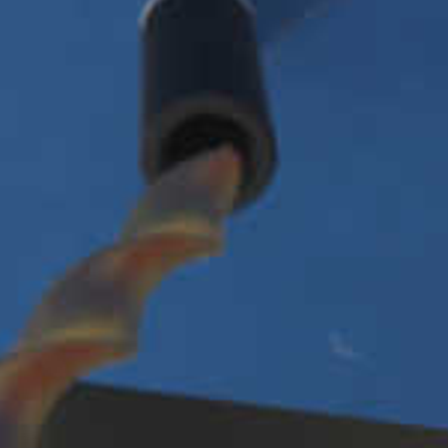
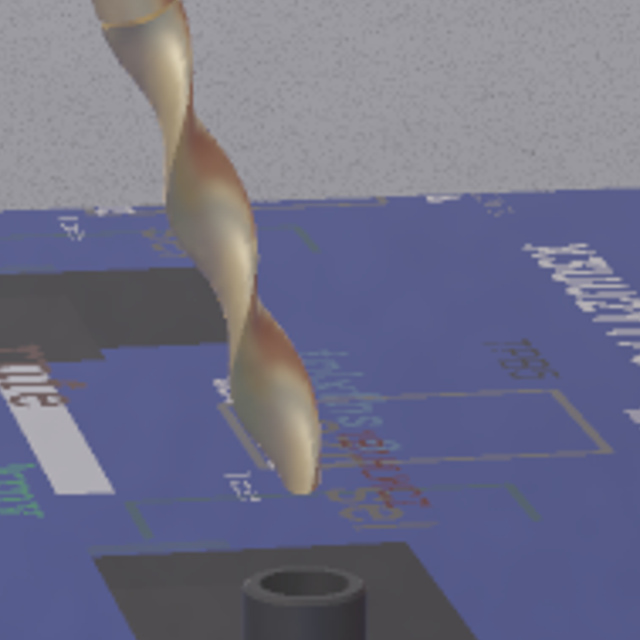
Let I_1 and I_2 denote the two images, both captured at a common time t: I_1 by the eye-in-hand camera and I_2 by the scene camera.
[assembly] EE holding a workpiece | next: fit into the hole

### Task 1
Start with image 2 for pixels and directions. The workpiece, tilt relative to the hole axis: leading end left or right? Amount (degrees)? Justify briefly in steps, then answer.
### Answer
Leading end at x=300, y=478
30 mm back along its center line: x=183, y=138
If it were straight, that would be at x=303, y=103
The difference has a component of 118.5 px left
At about 13.01 px/mm, that's 118.5 / 13.01 = 9.1 mm
Its tail end leans asin(9.1 / 30) = 18° that way, so its leading end points right
Answer: 18° right
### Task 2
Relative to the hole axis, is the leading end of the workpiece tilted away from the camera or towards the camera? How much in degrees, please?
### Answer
9° away
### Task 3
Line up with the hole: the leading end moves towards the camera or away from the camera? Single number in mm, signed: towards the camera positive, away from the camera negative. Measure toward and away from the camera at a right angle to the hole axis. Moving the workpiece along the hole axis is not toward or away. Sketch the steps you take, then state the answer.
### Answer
Image 2: leading end at x=300, y=478, hole at x=305, y=583
Image 1: leading end at x=215, y=187, hole at x=207, y=159
Let g be the gap along the axis, d the offset away from image 2's camera, and s the offset to the right in image 2
s ≈ -0.4 mm
In image 2 it looks 8.2 mm out along the axis: 0.96 g + 0.29 d = 8.2
In image 1 it looks 2.0 mm out along the axis: 0.38 g - 0.74 d + 0.55 s = 2.0
Solving: g = 8.2 mm, d = 1.2 mm
Answer: 1.2
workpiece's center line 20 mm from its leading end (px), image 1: x=110, y=301
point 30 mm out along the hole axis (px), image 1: x=224, y=351
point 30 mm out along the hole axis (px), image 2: x=307, y=212
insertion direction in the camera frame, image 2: [-0.01, 0.94, 0.35]
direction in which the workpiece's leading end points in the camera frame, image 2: [0.30, 0.83, 0.47]
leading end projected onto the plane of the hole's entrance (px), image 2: x=300, y=578
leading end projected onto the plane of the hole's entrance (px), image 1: x=211, y=144
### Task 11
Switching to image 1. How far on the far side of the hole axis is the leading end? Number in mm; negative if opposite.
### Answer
-1.2
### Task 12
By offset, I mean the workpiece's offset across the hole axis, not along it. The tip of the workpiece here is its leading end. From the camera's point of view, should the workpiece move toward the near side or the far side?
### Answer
Toward the far side.
